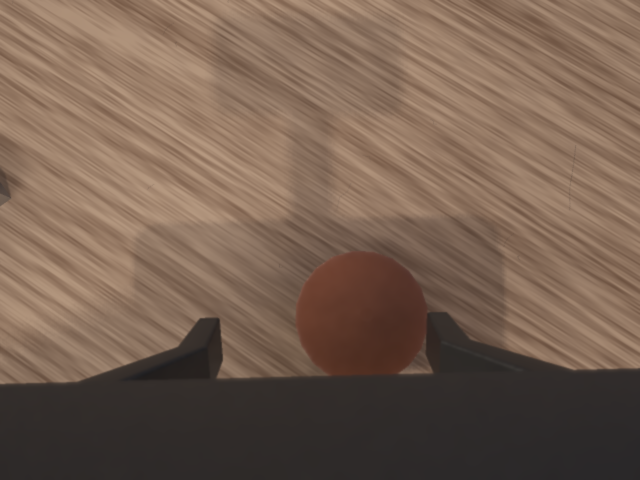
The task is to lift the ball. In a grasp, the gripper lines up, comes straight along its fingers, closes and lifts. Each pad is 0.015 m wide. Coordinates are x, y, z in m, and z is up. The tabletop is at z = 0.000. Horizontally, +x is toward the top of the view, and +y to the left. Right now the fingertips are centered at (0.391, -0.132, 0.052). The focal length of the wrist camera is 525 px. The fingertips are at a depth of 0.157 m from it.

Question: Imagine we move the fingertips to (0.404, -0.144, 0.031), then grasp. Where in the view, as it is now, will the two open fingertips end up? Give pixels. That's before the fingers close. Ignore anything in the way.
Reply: (270, 300) and (450, 296)

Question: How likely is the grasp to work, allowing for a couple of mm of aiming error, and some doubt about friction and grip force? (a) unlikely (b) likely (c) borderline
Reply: b
